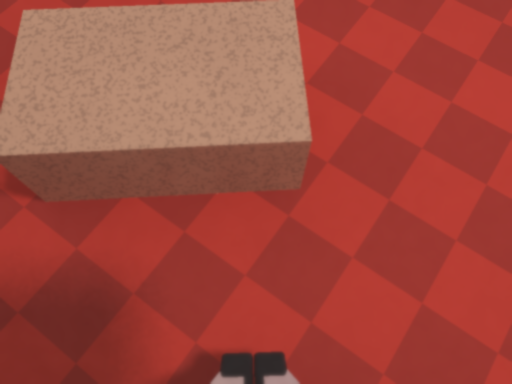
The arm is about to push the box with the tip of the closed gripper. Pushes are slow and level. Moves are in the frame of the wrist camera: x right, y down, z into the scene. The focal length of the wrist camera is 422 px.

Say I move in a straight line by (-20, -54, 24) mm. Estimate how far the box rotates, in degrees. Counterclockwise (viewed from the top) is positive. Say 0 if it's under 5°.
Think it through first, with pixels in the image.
The push goes from (253, 371) to (177, 131).
In the image, it goes mostly up.
The center of mass is at (167, 103).
The push's line passes through the center of mass.
Pushing up, through the center of mass, slides it with almost no turn.
Answer: 0

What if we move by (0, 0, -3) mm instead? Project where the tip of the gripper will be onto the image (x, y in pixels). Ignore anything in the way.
(253, 377)
